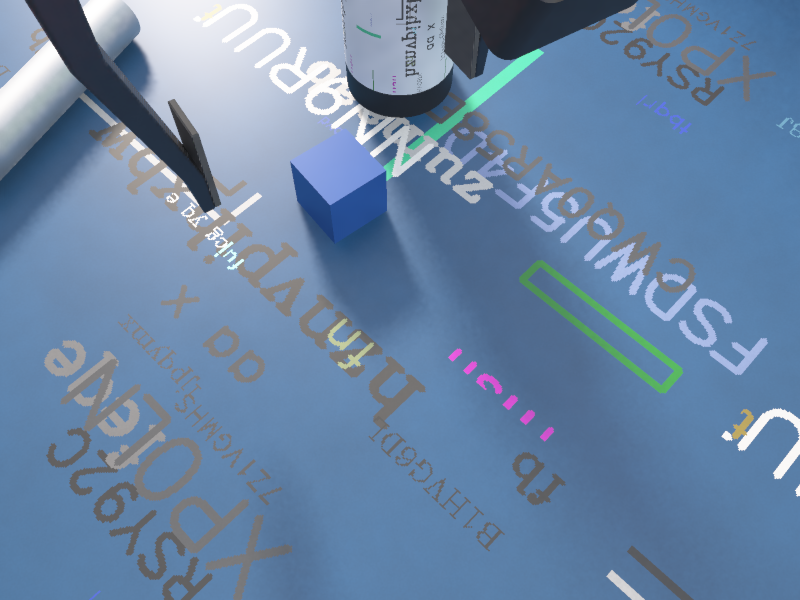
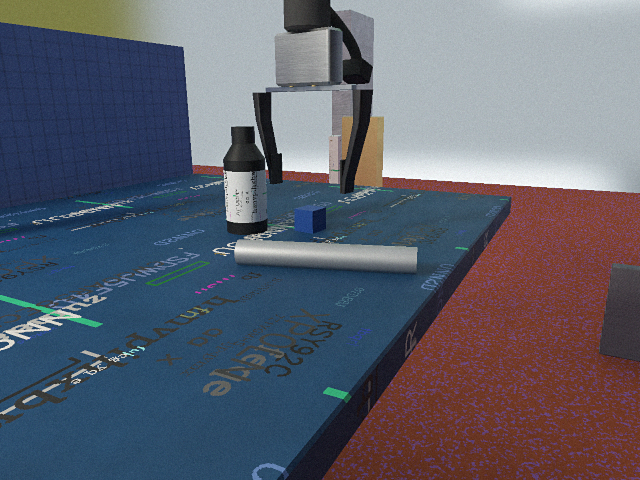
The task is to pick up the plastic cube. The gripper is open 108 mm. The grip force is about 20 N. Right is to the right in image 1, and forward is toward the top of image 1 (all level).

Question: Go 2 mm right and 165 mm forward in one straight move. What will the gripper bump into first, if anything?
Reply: The bottle
